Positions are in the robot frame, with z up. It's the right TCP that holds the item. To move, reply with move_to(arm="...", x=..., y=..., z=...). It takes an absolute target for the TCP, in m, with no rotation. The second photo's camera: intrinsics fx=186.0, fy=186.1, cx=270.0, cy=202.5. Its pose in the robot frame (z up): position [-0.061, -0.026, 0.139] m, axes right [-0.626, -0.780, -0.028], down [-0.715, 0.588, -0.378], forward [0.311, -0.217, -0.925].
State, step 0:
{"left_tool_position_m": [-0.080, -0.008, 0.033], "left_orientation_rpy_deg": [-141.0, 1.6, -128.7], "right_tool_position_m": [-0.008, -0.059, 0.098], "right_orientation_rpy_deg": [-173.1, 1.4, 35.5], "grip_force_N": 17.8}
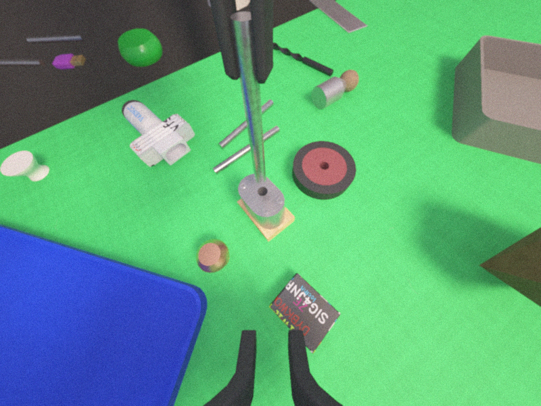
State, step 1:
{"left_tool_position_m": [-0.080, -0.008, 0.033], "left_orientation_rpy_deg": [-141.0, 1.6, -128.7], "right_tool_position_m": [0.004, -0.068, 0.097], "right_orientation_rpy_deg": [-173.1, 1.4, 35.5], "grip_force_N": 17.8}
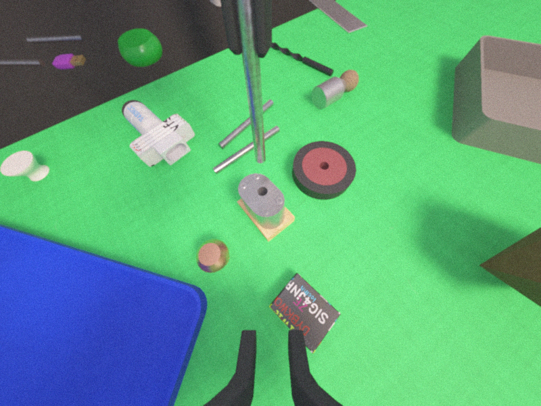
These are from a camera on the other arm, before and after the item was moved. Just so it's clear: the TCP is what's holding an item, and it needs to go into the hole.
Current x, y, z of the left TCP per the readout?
[-0.080, -0.008, 0.033]
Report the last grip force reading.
17.8 N
